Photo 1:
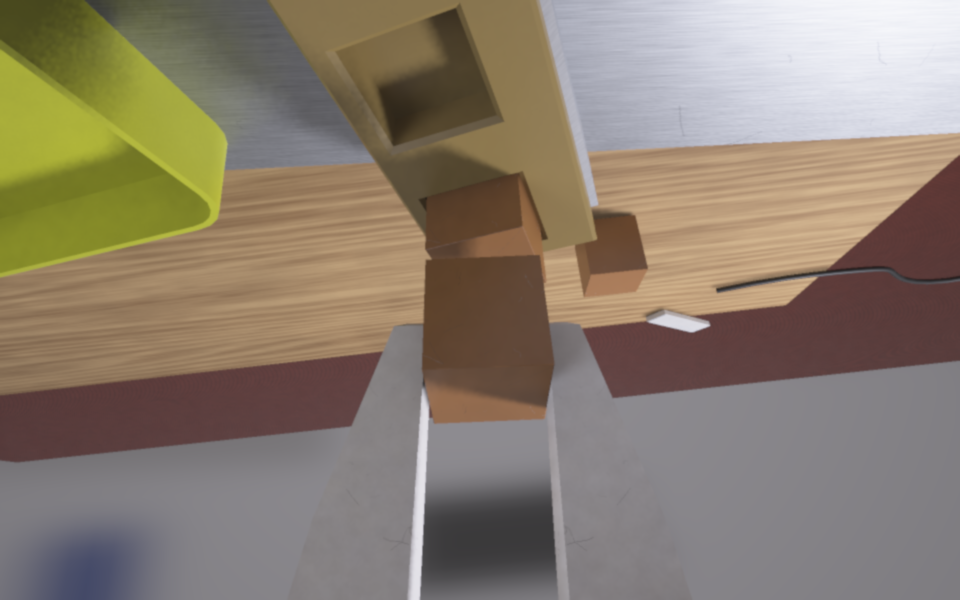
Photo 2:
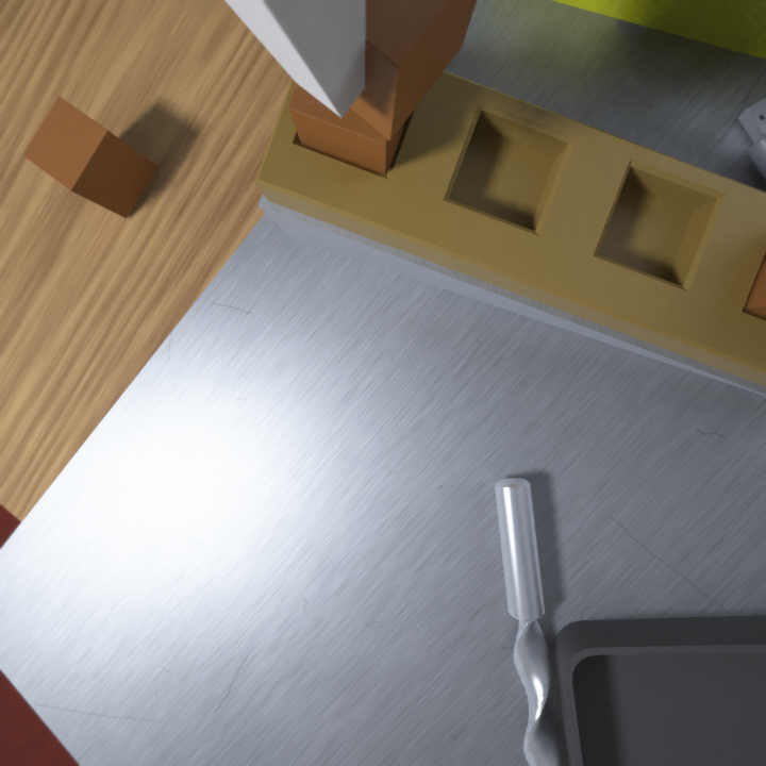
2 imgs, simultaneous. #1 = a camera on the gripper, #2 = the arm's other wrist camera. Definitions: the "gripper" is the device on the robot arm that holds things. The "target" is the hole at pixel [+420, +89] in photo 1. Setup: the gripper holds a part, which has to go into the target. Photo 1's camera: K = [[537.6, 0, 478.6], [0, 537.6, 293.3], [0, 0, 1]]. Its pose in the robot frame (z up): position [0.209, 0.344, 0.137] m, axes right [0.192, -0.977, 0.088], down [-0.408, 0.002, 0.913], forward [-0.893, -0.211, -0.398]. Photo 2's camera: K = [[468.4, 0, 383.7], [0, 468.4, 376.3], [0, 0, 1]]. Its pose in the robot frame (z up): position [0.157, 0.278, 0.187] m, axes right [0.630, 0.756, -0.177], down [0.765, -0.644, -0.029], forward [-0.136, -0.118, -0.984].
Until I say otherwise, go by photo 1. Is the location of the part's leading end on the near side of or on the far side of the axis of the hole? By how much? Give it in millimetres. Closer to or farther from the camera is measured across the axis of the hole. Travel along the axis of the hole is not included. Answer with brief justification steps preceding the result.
Photo 1: leading end at [483, 291], hole at [420, 89]
Photo 2: leading end at [380, 56], hole at [509, 168]
Let g be the gap along the axis, d the offset away from photo 1's camera, and s the offset to the right in photo 1
s ≈ 15.4 mm
In photo 1 it looks 48.0 mm out along the axis: 0.58 g + 0.81 d - 0.08 s = 48.0
In photo 2 it looks -40.3 mm across the axis (right is positive): -0.99 d - 0.14 s = -40.3
Solving: g = 31.1 mm, d = 38.5 mm
So: Far side, 38.5 mm

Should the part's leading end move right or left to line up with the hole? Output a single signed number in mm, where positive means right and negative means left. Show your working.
Leading end at [483, 291], hole at [420, 89]
Gap along the axis ≈ 31.1 mm
Pushed straight in, it lands at [480, 203]
Its miss has a component of 58.4 px right
Scale that way ≈ 3.79 px/mm
Offset = 58.4 / 3.79 = 15.4 mm
So: -15.4

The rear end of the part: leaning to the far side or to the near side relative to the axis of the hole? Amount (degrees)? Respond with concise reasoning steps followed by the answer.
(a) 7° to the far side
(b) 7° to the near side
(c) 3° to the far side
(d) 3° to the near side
If it were straight, the part would be seen about 56° from end-on
It's seen about 53° from end-on
Its rear end leans 56 - 53 = 3° to the near side, so its leading end points to the far side
So: d

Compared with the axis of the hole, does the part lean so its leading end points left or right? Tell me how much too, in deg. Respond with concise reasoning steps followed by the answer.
Leading end at [483, 291]
30 mm back along its center line: [488, 395]
If it were straight, that would be at [487, 398]
The difference has a component of 0.5 px right
At about 4.34 px/mm, that's 0.5 / 4.34 = 0.1 mm
Its rear end leans asin(0.1 / 30) = 0° that way
So: 0°

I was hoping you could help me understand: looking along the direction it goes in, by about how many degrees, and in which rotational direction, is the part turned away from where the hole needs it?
18° clockwise

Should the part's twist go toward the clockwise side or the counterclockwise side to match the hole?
counterclockwise
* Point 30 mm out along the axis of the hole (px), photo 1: [415, 180]
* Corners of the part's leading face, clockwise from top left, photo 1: [425, 259], [539, 254], [533, 318], [435, 322]
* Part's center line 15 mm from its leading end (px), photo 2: [382, 11]
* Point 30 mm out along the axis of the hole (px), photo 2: [542, 118]
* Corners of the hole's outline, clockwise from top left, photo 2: [482, 107], [570, 140], [536, 229], [449, 197]
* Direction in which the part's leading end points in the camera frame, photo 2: [-0.04, -0.08, 1.00]
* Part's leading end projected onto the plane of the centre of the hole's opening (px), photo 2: [381, 122]

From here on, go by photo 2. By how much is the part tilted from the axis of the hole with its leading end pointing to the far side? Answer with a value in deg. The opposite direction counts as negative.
2
